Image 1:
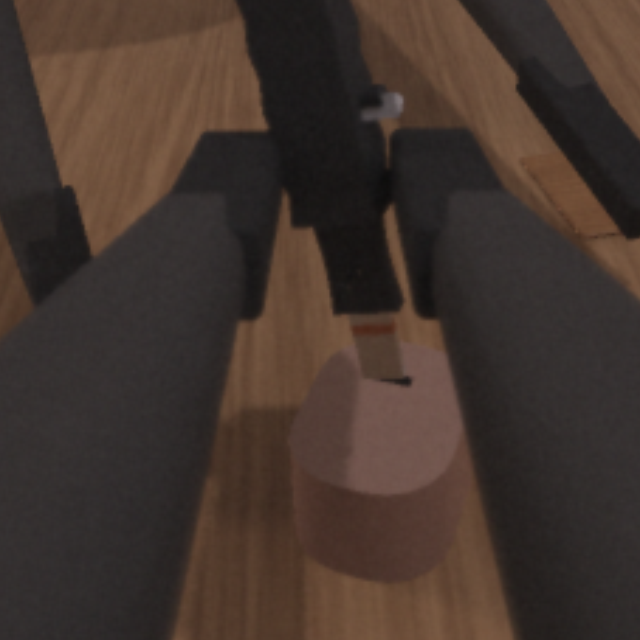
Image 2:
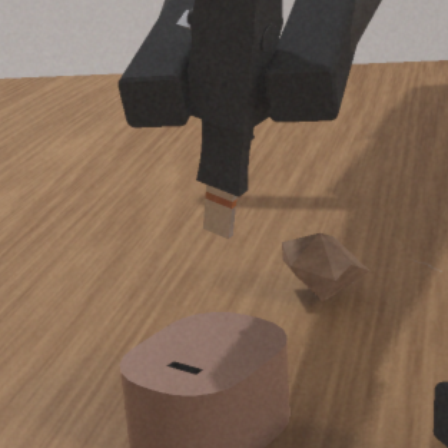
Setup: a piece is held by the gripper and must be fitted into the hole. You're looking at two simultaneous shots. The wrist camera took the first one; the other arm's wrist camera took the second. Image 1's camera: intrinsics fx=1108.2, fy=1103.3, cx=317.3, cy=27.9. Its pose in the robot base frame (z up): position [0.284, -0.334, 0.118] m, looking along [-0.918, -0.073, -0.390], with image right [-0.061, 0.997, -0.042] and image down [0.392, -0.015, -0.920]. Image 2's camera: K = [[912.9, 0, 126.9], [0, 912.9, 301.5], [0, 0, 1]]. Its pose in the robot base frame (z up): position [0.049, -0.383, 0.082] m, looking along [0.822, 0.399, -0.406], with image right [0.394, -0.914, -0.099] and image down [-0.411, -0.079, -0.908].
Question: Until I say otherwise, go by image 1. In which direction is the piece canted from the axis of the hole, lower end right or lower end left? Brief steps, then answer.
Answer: Lower end at (385, 376)
30 mm back along its center line: (327, 137)
If it were straight, that would be at (380, 151)
The difference has a component of 53.3 px left
At about 9.24 px/mm, that's 53.3 / 9.24 = 5.8 mm
Its top leans asin(5.8 / 30) = 11° that way, so its lower end points right
Answer: right

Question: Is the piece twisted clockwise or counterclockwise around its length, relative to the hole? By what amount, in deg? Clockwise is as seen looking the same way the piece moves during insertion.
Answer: counterclockwise, 1°

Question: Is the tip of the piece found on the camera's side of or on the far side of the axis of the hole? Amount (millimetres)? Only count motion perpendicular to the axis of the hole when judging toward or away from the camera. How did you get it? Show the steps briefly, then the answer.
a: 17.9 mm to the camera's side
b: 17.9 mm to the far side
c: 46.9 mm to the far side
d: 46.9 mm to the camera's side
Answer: Image 1: lower end at (385, 376), hole at (391, 378)
Image 2: lower end at (217, 232), hole at (184, 367)
Let g be the gap along the axis, d the offset away from image 1's camera, and s the offset to the right in image 1
s ≈ -0.8 mm
In image 1 it looks 0.2 mm out along the axis: 0.76 g + 0.65 d = 0.2
In image 2 it looks 21.5 mm out along the axis: 0.88 g - 0.44 d + 0.17 s = 21.5
Solving: g = 15.6 mm, d = -17.9 mm
Answer: a

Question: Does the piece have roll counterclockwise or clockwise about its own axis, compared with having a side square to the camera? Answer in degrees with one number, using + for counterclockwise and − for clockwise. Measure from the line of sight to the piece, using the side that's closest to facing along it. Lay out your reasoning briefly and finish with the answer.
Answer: Across its lower end, its midline runs from (365, 376) to (405, 376)
Square to the camera, that would run from (364, 381) to (406, 371)
So it's rolled about 24° clockwise
Answer: -24

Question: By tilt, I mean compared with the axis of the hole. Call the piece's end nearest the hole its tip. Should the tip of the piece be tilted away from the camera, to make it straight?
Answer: Yes

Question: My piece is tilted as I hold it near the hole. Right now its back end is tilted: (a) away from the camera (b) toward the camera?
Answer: a

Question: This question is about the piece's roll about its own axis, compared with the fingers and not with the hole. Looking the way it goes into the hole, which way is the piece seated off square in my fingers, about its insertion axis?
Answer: Clockwise

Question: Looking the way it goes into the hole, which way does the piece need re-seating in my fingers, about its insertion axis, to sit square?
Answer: Counterclockwise
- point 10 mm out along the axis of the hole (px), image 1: (390, 318)
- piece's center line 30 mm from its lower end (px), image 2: (233, 56)
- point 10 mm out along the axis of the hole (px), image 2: (179, 309)
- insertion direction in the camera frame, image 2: [0.10, 0.91, 0.41]
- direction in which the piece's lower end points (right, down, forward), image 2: [-0.01, 0.79, 0.61]
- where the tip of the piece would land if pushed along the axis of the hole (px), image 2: (223, 318)
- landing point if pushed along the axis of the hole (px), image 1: (387, 478)

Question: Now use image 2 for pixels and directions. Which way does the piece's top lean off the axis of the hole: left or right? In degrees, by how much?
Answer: right, 7°

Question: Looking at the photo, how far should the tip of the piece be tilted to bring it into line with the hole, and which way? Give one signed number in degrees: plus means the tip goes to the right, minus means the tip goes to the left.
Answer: 7°
